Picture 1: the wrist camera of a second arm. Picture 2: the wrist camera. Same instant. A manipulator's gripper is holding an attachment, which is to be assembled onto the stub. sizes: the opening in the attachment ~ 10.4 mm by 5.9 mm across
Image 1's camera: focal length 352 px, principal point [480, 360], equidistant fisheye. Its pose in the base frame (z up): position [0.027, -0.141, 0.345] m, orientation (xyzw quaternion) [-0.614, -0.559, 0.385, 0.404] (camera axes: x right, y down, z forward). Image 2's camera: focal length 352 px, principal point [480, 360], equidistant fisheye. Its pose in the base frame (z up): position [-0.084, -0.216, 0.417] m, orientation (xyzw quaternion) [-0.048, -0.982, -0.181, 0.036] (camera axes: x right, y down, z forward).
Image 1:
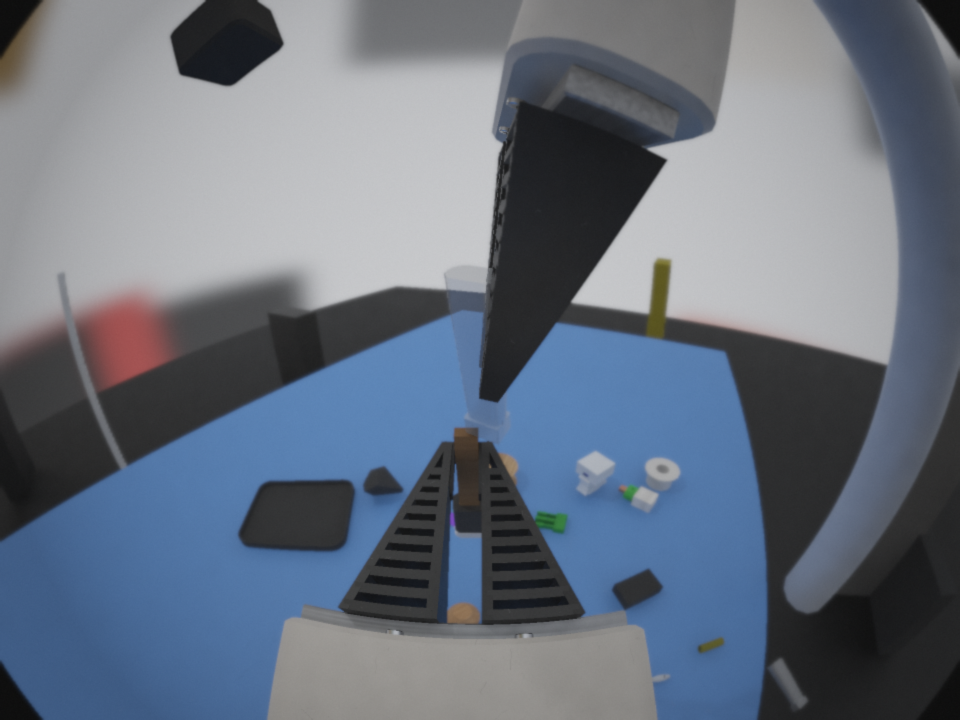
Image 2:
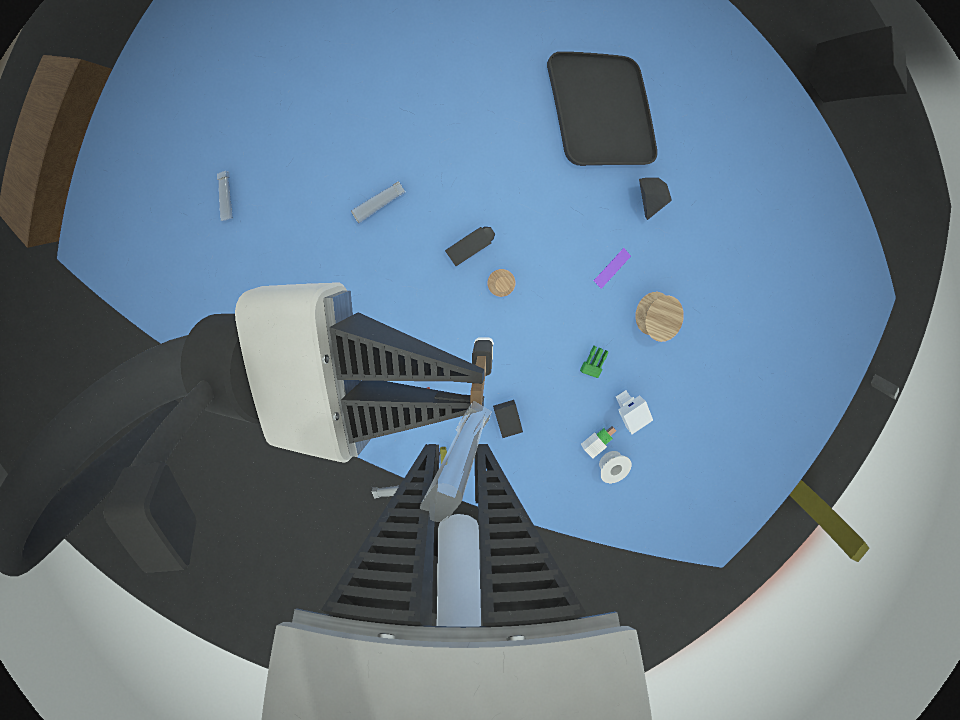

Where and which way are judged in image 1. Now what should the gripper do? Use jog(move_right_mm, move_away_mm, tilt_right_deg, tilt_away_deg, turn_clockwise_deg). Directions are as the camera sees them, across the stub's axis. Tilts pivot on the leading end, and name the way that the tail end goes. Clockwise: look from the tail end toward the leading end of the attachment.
jog(-8.6, 0.5, 4, 6, -30)

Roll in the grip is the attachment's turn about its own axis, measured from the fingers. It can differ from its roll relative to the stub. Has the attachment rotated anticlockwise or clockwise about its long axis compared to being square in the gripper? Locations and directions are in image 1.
clockwise
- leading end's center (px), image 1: [488, 429]
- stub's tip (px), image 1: [466, 431]
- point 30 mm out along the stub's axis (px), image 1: [463, 367]
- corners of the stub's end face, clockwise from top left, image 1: [454, 427], [478, 427], [478, 436], [453, 436]
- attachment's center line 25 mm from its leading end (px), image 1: [484, 381]
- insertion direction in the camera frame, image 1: [0.01, 0.86, 0.51]
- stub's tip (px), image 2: [476, 399]
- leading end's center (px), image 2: [475, 416]
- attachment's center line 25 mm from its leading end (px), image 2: [464, 443]
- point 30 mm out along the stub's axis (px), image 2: [470, 434]
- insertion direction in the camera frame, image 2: [0.06, -0.36, 0.93]
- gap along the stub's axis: 1.3 mm
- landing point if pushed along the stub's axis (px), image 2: [475, 415]
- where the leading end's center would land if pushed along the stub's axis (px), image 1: [488, 432]

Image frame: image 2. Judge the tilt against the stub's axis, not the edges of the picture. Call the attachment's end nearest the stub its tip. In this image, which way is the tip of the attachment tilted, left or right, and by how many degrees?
Right, 6 degrees
